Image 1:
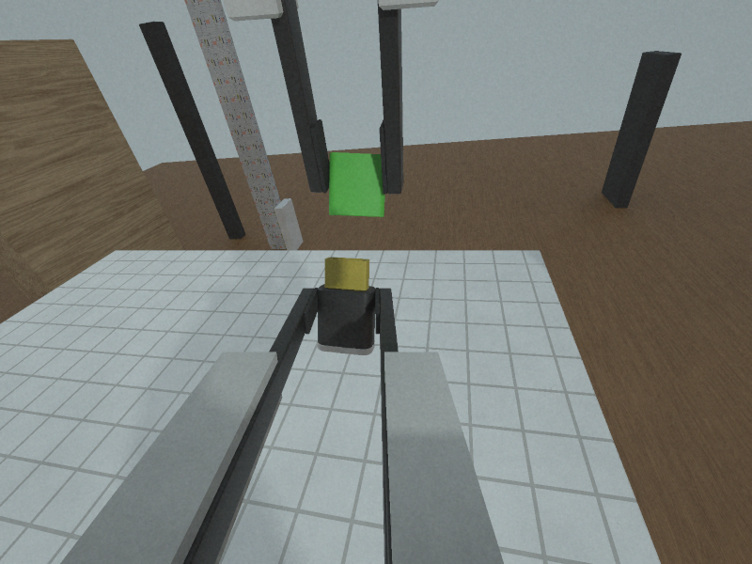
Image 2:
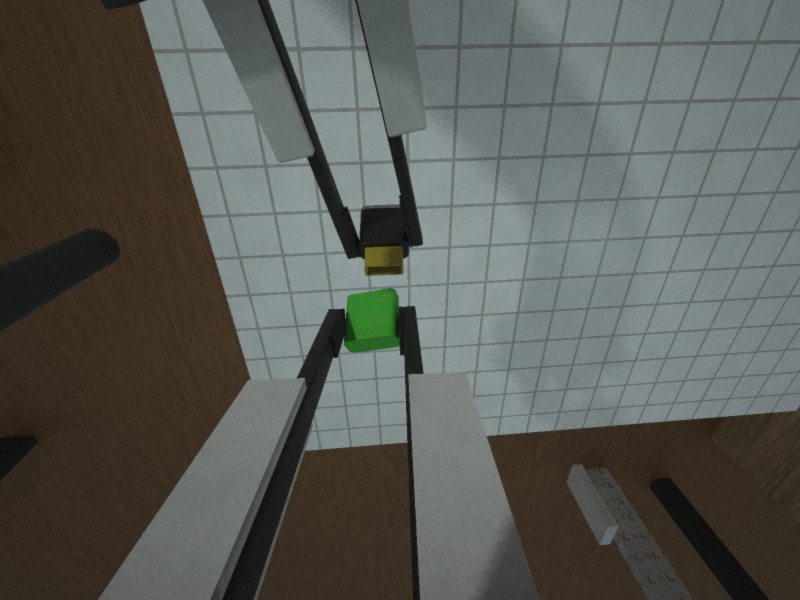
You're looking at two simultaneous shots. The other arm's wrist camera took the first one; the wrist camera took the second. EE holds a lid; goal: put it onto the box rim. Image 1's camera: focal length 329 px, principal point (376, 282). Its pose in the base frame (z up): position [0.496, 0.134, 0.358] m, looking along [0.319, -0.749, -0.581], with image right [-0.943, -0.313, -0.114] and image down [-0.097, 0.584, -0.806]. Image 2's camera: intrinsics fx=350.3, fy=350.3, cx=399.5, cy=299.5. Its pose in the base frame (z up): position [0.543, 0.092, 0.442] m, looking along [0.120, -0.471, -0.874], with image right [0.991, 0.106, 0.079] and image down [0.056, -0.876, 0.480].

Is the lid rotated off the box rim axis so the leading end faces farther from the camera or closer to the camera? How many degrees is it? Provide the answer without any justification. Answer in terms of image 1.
0°
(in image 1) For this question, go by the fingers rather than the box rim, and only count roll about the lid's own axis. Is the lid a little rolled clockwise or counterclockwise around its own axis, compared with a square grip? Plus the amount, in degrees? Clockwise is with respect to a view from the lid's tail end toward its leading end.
Counterclockwise, 12°
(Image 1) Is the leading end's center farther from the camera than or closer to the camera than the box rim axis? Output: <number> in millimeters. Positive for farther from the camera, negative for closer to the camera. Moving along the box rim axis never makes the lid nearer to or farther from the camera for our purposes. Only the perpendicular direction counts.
-4.4
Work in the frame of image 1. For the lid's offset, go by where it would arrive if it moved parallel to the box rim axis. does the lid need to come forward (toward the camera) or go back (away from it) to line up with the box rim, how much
back, 4.4 mm
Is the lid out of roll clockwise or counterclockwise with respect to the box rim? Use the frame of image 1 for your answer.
Counterclockwise
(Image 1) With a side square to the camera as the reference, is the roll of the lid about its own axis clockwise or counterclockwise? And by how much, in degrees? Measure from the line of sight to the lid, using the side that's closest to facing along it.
Clockwise, 2°
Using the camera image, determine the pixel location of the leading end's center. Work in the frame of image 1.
(356, 216)
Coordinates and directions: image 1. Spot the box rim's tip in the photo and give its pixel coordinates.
(347, 259)
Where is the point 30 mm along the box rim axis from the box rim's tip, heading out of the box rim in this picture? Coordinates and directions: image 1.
(348, 188)
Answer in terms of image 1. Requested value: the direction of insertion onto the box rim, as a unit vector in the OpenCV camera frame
[-0.03, 0.98, 0.20]
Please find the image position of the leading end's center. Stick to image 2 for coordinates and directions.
(373, 297)
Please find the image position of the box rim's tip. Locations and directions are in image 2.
(384, 270)
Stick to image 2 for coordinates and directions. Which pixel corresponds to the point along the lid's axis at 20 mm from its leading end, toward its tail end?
(372, 336)
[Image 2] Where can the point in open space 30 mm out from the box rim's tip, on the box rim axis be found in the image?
(384, 322)
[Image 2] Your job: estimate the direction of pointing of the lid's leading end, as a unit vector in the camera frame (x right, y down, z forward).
[-0.02, -0.81, 0.58]
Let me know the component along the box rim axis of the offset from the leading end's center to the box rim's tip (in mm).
18.9 mm
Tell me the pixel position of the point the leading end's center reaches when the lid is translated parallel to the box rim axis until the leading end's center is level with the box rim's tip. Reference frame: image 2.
(374, 266)
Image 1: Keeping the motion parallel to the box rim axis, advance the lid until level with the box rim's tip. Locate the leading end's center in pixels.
(355, 260)
